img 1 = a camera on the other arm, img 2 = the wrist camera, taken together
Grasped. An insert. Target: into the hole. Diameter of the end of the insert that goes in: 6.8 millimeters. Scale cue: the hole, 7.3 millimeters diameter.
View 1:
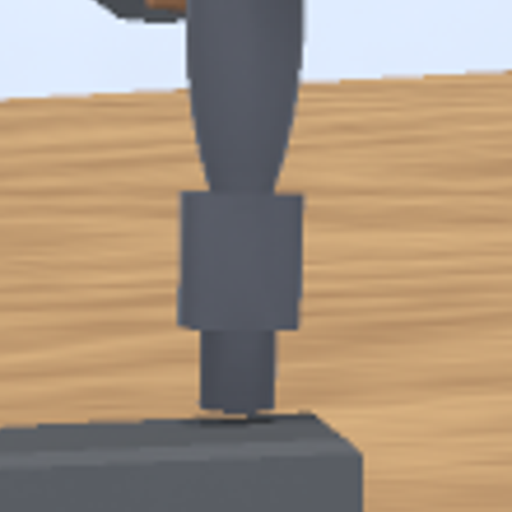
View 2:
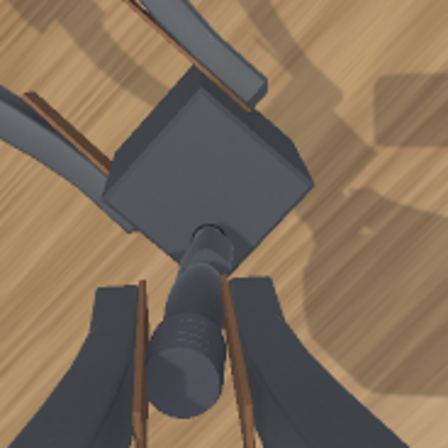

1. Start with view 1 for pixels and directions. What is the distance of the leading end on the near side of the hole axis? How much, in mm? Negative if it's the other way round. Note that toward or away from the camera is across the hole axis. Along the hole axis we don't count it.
0
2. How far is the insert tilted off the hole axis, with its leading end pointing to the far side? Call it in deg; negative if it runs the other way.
4
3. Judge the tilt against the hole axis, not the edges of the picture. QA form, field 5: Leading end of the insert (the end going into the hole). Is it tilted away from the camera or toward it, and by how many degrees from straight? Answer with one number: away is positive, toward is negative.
4°
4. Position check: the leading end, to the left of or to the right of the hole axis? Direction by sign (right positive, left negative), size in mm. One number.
0
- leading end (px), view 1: (236, 408)
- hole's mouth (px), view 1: (238, 422)
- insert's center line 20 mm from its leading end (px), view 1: (241, 183)
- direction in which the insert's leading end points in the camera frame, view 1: [-0.01, 0.99, 0.15]
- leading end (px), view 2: (209, 242)
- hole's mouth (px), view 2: (209, 240)
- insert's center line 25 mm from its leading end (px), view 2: (200, 289)
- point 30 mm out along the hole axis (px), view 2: (214, 299)
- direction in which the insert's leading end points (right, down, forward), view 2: [0.13, -0.21, 0.97]
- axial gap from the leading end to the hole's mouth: 1 mm
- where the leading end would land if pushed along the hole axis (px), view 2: (209, 240)
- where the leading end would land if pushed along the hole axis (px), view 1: (237, 422)
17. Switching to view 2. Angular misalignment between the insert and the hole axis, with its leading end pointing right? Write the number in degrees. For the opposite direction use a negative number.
6
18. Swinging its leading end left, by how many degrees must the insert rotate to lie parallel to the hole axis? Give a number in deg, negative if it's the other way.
6
